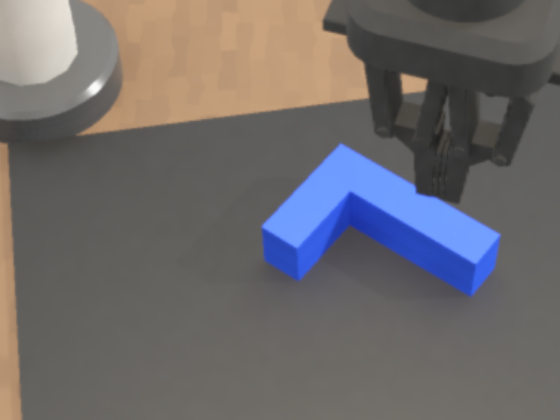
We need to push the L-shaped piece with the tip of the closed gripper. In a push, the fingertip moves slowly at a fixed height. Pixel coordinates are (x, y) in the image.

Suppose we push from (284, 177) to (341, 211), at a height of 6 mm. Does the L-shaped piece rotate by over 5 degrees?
No.
